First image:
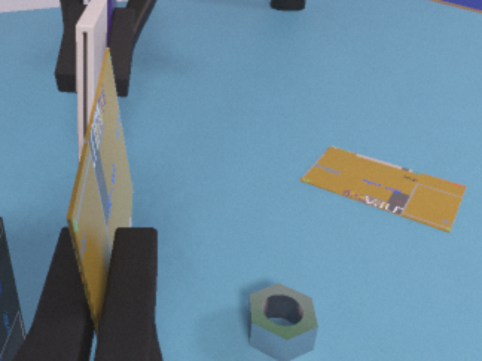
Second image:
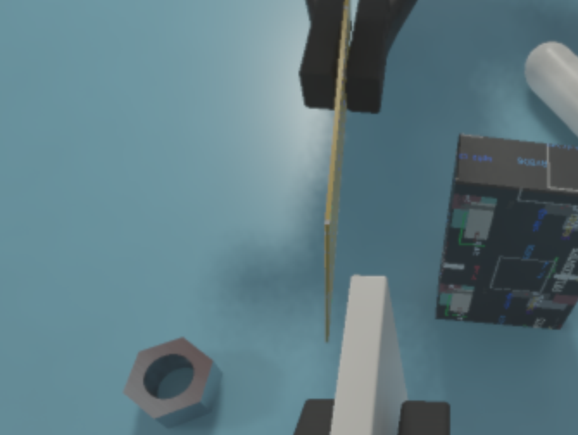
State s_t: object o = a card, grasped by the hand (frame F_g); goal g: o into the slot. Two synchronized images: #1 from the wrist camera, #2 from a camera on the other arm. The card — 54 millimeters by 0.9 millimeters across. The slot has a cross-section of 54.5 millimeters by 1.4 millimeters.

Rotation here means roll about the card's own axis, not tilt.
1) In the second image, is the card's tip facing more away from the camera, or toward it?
Toward
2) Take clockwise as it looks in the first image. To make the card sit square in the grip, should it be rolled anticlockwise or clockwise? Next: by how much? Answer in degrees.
Clockwise, 6.2°
